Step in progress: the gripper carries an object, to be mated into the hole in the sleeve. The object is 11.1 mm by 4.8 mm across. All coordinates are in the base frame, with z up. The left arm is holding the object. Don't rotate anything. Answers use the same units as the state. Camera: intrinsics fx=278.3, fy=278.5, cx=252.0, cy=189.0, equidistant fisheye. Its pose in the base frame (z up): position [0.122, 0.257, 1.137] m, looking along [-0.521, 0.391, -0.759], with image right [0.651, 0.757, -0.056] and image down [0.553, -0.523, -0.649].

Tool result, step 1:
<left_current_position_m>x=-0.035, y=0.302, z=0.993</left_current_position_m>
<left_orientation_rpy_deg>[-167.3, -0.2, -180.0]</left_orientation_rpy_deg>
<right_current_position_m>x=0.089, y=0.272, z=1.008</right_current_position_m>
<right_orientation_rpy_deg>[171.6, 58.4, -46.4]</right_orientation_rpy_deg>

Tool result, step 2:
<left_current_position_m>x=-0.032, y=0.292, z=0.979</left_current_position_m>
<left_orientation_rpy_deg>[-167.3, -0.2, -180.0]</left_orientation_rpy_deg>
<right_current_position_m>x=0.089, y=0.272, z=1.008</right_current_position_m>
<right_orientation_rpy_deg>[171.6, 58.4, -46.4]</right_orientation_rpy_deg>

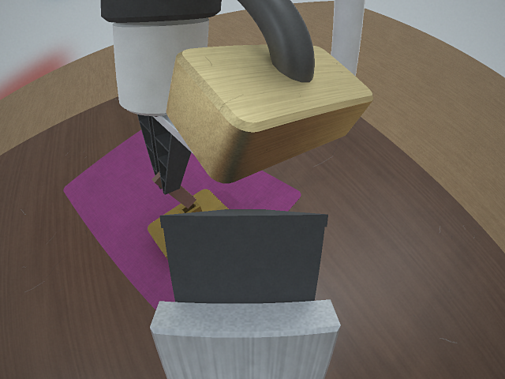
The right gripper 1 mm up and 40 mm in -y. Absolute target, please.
x=0.089, y=0.232, z=1.009
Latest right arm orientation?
[171.6, 58.4, -46.4]
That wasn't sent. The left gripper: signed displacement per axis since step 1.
x=0.003, y=-0.010, z=-0.014
